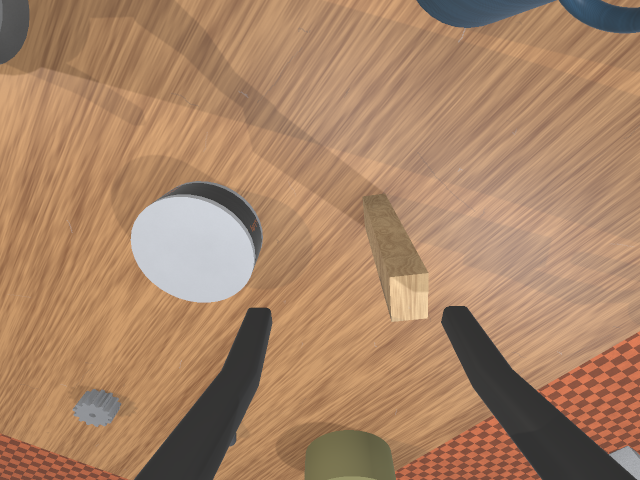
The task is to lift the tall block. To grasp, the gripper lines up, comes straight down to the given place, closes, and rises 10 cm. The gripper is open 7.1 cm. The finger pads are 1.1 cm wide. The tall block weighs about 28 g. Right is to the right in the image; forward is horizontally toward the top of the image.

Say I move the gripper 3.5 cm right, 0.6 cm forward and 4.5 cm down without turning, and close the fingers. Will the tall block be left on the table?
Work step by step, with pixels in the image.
Open fingertips: (348, 252) and (481, 250)
Their height above the table: 7.5 cm
Way in: clear.
The fingers overlap it by 3.2 cm from their tips.
Width at the pads: 2.0 cm
Once gripped, the pads press on it head-on.
Weight: about 28 g
Center of mass: (387, 243), 0.7 cm horizontally from the middle of where it's gripped
The pads can hold that.
Answer: No
